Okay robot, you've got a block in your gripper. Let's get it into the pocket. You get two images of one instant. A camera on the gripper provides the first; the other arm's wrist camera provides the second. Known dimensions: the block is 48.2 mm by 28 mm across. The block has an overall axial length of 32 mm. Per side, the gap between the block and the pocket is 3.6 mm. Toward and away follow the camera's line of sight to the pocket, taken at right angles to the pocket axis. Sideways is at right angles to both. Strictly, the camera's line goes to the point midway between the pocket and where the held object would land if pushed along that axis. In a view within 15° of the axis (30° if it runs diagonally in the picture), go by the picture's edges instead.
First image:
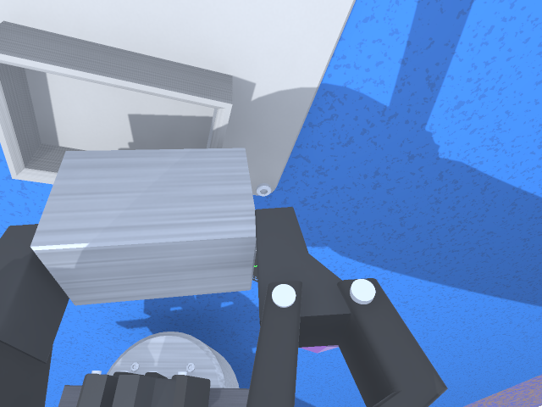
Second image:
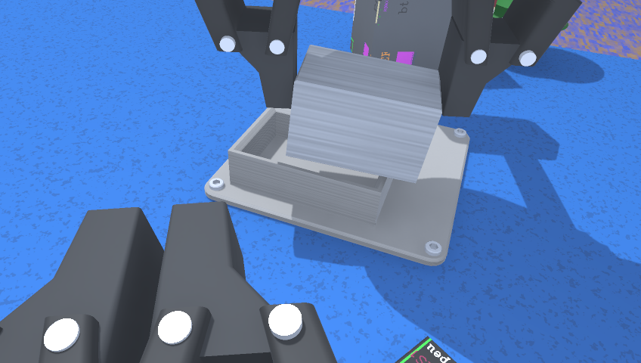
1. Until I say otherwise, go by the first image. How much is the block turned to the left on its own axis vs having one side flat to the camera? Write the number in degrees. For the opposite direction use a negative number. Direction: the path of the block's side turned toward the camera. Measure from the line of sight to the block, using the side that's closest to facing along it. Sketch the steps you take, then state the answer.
Across its leading end, its midline runs from (84, 185) to (240, 180)
Square to the camera, that would run from (81, 176) to (239, 188)
So it's rolled about 10° to the left
=> 10

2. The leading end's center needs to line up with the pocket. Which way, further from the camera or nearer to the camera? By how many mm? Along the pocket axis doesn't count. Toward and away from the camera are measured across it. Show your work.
The first image: leading end at (165, 183), pocket at (114, 144)
The second image: leading end at (354, 147), pocket at (320, 142)
Let g be the gap along the axis, d the offset away from the first image's camera, and s the offset to the right in the first image
s ≈ 17.0 mm
In the first image it looks 5.5 mm out along the axis: 0.65 g + 0.76 d - 0.09 s = 5.5
In the second image it looks -1.1 mm out along the axis: 0.83 g - 0.5 d - 0.26 s = -1.1
Solving: g = 6.3 mm, d = 3.8 mm
=> nearer, 3.8 mm

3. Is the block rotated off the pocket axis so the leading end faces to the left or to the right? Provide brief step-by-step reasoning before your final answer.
Leading end at (165, 183)
30 mm back along its center line: (159, 267)
If it were straight, that would be at (149, 265)
The difference has a component of 10.9 px to the right
At about 4.11 px/mm, that's 10.9 / 4.11 = 2.7 mm
Its tail end leans asin(2.7 / 30) = 5° that way, so its leading end points to the left
=> left

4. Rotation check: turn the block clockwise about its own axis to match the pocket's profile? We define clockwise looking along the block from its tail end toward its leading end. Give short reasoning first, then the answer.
Across its leading end, its midline runs from (84, 185) to (240, 180)
Matched to the pocket, that would run from (81, 175) to (239, 190)
So it's rolled about 11° anticlockwise
=> yes

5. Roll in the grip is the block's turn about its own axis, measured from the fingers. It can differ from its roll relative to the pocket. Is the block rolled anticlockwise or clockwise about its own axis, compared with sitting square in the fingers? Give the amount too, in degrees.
clockwise, 8°

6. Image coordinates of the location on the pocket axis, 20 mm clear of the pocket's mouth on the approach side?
(96, 190)

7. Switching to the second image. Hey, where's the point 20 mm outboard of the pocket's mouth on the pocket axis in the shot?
(323, 99)

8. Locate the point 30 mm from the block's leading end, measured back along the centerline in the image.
(370, 79)

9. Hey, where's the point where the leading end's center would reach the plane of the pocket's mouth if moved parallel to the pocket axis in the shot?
(352, 160)

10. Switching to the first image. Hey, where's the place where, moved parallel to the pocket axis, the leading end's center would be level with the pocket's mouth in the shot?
(168, 169)

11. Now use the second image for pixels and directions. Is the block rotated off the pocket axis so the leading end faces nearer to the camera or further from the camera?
further
